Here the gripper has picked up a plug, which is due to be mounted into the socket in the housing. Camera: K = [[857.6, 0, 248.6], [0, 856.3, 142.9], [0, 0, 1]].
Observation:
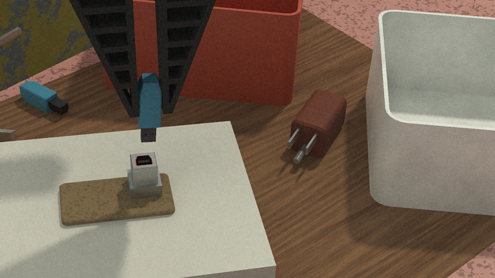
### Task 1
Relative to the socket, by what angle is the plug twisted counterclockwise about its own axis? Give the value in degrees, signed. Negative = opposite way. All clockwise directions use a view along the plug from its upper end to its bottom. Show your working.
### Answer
Across its bottom, its midline runs from (140, 138) to (154, 137)
Matched to the socket, that would run from (140, 138) to (154, 137)
So it's rolled about 0°
Answer: 0
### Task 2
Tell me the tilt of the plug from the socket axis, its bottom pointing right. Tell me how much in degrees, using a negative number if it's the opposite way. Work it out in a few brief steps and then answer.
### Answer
Bottom at (147, 138)
30 mm back along its center line: (149, 94)
If it were straight, that would be at (146, 94)
The difference has a component of 3.2 px right
At about 1.89 px/mm, that's 3.2 / 1.89 = 1.7 mm
Its upper end leans asin(1.7 / 30) = 3° that way, so its bottom points left
Answer: -3
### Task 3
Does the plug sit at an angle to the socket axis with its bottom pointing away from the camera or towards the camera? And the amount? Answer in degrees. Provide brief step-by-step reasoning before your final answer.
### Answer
If it were straight, the plug would be seen about 51° from end-on
It's seen about 51° from end-on
Its upper end leans 51 - 51 = 0°
Answer: 0°
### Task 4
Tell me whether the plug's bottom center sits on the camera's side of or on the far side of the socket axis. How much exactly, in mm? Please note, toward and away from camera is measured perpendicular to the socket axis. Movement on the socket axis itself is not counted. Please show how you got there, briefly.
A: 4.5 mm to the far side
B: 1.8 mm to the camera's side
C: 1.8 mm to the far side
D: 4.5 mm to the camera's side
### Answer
Bottom at (147, 138), socket at (143, 160)
Gap along the axis ≈ 17.5 mm
Pushed straight in, it lands at (148, 162)
Its miss has a component of 2.1 px towards the camera
Scale that way ≈ 1.14 px/mm
Offset = 2.1 / 1.14 = 1.8 mm
Answer: B
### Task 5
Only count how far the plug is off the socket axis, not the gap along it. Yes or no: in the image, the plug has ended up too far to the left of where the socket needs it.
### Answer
No
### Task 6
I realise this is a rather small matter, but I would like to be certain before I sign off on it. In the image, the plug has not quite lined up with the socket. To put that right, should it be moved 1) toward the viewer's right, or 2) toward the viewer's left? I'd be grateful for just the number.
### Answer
2
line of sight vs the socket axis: 50°
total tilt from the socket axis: 3°
